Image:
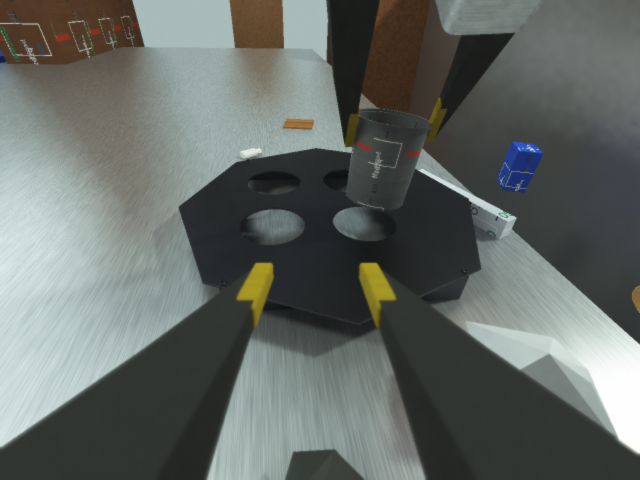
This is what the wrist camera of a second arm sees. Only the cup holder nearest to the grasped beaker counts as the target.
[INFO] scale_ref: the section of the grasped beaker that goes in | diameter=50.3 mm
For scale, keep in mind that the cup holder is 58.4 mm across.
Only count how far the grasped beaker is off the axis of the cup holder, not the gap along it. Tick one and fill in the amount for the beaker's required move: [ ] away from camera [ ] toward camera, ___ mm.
Toward camera, 5.3 mm

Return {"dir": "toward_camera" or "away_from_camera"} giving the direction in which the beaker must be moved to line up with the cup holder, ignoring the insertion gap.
{"dir": "toward_camera"}

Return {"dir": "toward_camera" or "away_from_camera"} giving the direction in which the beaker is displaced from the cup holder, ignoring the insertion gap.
{"dir": "away_from_camera"}

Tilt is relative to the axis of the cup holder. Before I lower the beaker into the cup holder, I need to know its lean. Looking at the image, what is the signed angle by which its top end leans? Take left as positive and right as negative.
-4°

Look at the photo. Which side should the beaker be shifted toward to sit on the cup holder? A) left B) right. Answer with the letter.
A

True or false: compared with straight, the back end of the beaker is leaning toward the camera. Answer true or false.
false
